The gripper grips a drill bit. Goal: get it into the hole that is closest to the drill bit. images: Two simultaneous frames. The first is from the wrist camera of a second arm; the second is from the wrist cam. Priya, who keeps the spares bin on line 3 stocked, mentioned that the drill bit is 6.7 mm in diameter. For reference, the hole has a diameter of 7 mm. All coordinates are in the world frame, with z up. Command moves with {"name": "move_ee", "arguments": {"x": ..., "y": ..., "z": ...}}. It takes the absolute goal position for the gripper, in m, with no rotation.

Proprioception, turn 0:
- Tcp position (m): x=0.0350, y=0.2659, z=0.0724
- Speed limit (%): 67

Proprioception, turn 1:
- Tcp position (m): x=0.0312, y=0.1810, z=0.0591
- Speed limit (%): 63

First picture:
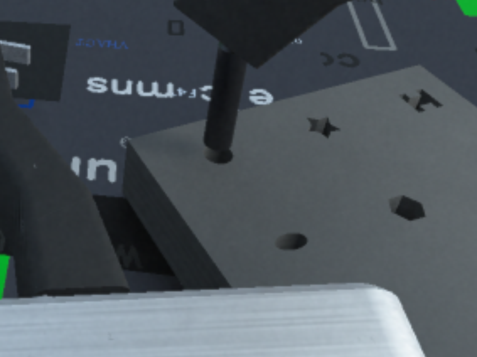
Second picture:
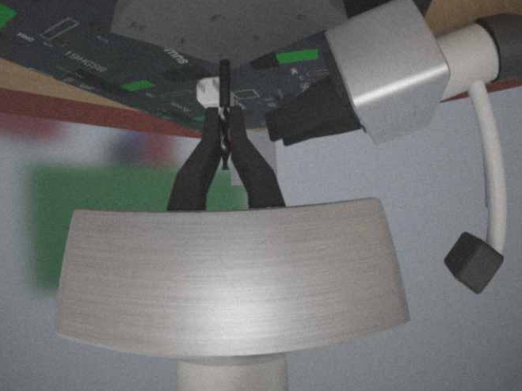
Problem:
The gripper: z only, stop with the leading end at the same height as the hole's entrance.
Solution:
{"name": "move_ee", "arguments": {"x": 0.0312, "y": 0.1810, "z": 0.0560}}

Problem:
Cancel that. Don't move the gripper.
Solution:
{"name": "move_ee", "arguments": {"x": 0.0312, "y": 0.1810, "z": 0.0591}}
